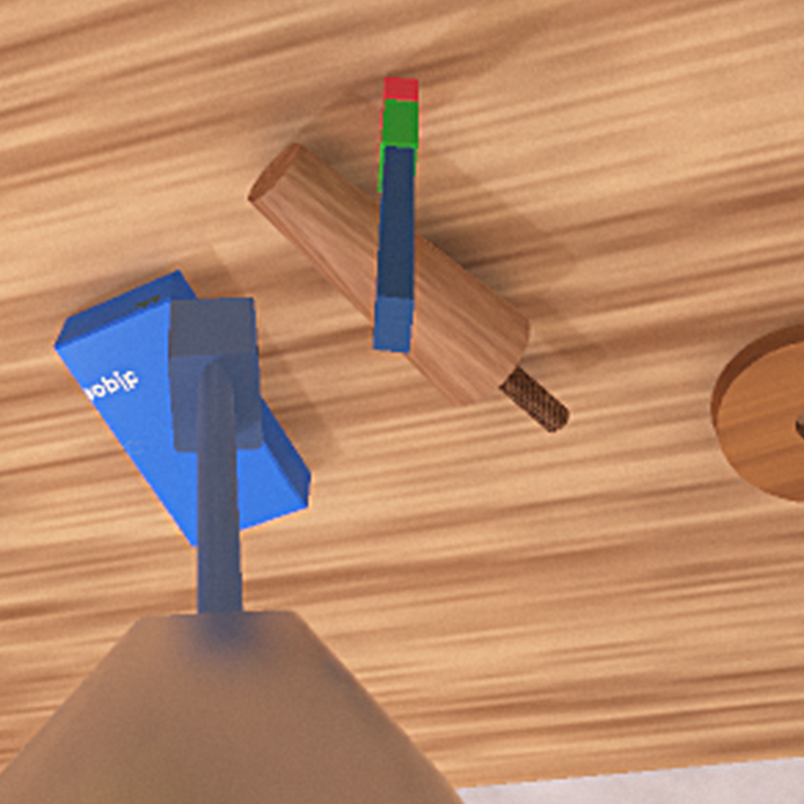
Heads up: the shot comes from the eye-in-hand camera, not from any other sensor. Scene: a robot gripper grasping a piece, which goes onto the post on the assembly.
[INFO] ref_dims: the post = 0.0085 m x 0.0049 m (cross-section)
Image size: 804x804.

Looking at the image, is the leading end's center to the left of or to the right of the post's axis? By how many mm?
Left, 22.9 mm

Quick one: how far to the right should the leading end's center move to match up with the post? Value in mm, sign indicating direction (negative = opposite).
+22.9

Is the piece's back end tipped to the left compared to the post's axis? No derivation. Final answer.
No

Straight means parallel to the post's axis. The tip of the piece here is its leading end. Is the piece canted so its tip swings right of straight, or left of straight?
Left

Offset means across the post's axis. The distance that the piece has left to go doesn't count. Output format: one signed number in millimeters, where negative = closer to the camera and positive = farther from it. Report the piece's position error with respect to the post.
3.8

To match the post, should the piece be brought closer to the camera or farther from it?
Closer
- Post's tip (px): (393,325)
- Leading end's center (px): (214,343)
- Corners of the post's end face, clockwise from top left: (377,295), (414,299), (409,353), (372,349)
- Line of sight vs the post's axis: 34 degrees
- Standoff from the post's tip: 5.5 mm
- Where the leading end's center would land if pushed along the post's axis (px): (220,320)
